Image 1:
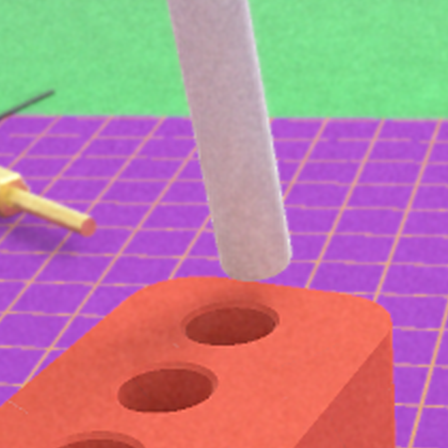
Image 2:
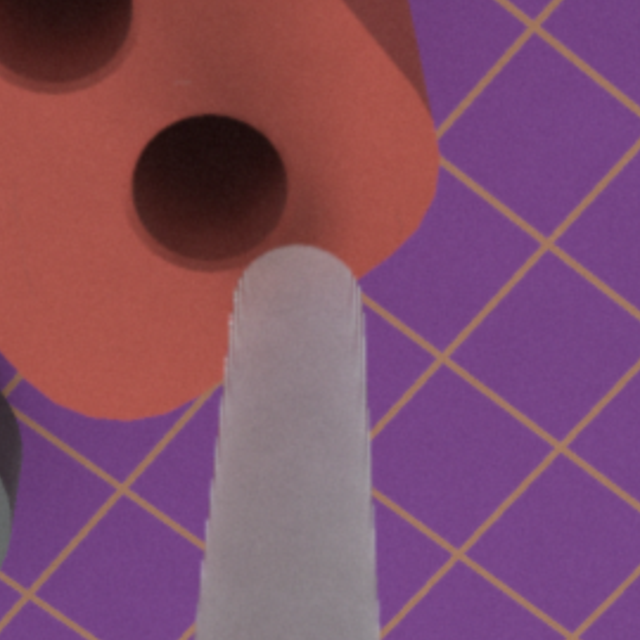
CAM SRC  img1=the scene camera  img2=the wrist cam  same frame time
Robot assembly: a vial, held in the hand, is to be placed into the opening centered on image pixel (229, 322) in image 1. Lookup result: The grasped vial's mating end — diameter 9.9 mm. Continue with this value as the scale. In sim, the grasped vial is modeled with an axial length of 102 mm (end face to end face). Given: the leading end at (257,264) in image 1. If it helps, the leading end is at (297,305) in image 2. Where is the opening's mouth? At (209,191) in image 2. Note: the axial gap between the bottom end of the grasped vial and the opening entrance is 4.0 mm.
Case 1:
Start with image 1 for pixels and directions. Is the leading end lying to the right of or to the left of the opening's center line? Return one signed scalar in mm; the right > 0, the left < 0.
4
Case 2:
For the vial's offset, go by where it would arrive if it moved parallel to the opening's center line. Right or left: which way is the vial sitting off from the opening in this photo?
right
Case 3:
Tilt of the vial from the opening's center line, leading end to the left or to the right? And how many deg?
right, 6 degrees
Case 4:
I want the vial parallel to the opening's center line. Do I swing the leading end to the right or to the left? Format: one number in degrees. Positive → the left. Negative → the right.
6
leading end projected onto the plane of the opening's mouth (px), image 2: (296,284)
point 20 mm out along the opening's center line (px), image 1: (217,181)
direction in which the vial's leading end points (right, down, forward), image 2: [0.02, -0.28, 0.96]
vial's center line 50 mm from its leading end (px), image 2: (290,539)
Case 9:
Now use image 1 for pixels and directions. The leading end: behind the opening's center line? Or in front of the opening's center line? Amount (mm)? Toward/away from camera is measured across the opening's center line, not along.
behind, 9 mm
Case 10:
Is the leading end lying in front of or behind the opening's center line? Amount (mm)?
behind, 9 mm
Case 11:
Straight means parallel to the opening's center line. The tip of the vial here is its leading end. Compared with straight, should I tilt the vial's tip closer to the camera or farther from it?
Closer to the camera.
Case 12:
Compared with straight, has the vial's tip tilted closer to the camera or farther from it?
Farther from the camera.
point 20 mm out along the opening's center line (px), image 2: (207,293)
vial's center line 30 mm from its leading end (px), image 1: (218,60)
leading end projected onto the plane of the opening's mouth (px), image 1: (259,290)
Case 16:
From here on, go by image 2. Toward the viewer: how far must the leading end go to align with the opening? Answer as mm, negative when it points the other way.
8
